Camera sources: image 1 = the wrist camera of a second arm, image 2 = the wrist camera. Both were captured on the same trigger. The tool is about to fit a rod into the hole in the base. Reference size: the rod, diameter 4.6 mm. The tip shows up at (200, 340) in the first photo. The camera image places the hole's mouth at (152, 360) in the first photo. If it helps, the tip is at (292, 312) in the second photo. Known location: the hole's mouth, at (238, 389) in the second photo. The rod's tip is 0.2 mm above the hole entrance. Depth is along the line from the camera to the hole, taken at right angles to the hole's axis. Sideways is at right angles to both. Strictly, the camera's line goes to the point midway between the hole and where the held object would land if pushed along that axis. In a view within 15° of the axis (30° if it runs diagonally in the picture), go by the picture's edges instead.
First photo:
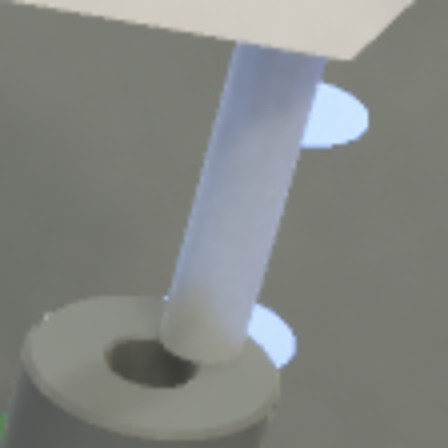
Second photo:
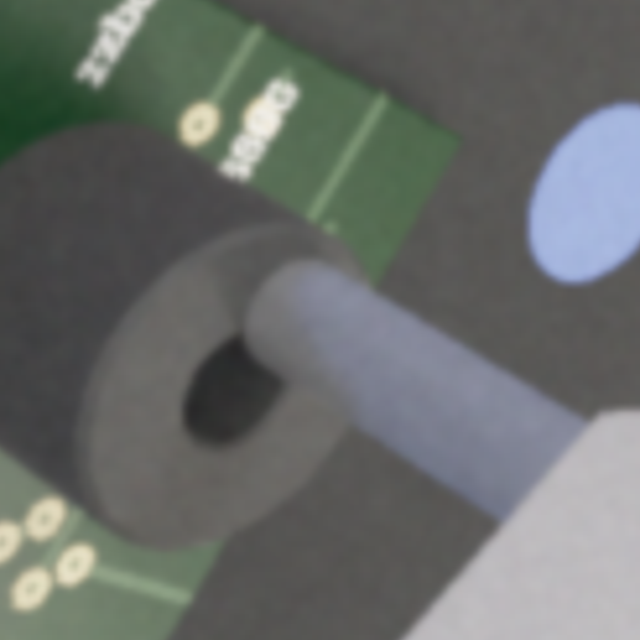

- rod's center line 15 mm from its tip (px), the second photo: (531, 463)
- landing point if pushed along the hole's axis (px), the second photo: (290, 310)
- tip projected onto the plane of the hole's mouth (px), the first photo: (200, 342)

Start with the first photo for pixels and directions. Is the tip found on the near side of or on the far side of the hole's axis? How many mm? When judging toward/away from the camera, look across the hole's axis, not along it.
far side, 3 mm

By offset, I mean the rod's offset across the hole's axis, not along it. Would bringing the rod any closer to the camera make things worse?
No

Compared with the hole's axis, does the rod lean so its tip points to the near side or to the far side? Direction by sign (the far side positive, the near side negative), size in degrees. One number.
0

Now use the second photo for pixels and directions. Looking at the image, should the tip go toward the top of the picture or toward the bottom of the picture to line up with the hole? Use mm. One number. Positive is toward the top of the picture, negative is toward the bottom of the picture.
-4

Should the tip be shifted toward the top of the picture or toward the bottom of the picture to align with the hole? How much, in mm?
down, 4 mm
